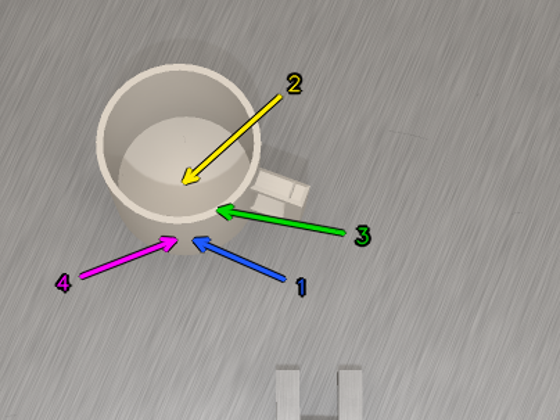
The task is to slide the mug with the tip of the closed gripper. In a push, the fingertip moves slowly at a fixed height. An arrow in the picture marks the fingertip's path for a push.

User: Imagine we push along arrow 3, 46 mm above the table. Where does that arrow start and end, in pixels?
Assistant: From (343, 233) to (219, 210)

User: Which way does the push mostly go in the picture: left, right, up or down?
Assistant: left

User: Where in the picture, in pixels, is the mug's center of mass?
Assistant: (193, 171)

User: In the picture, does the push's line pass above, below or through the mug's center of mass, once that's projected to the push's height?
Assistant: Below it

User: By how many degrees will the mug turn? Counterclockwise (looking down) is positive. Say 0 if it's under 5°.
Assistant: -12
